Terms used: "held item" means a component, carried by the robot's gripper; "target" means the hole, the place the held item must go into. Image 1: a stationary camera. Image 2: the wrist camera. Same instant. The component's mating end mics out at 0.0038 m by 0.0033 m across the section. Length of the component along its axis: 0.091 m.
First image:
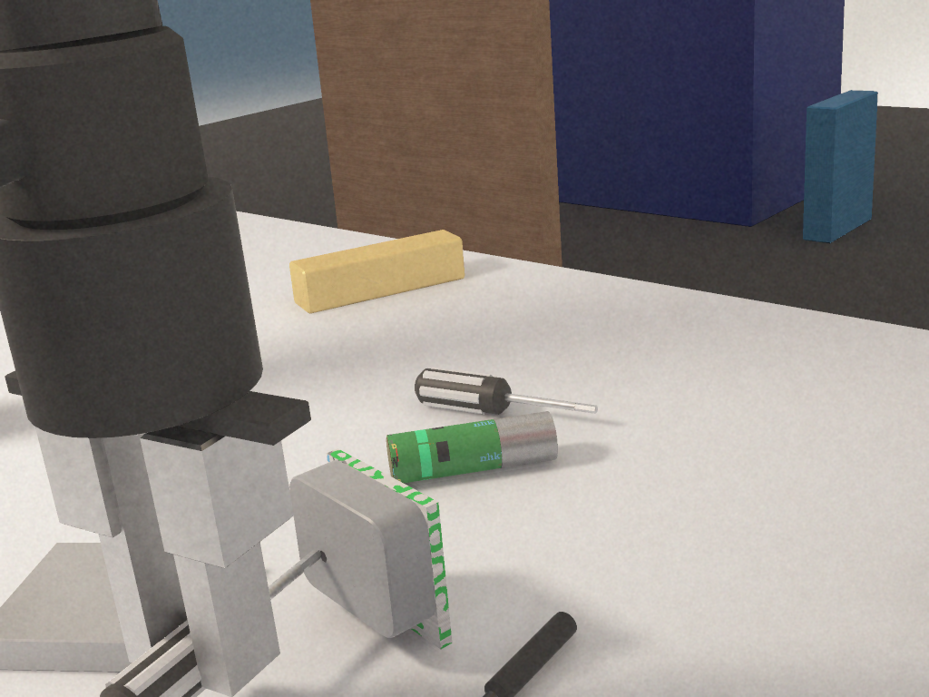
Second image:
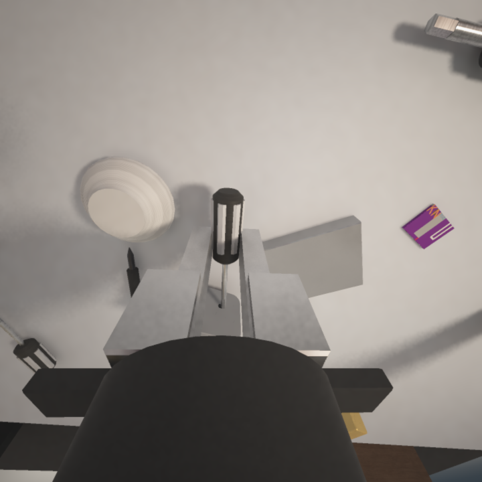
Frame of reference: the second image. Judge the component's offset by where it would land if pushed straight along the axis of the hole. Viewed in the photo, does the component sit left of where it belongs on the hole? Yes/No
No
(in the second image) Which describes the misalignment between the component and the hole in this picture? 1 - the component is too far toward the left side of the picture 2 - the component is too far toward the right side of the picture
2
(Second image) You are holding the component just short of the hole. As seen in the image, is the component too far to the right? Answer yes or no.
Yes
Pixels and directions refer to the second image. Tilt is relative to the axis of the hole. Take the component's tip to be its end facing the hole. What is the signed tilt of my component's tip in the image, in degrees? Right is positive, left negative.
19°
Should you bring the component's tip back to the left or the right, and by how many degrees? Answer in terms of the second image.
The left, 19°
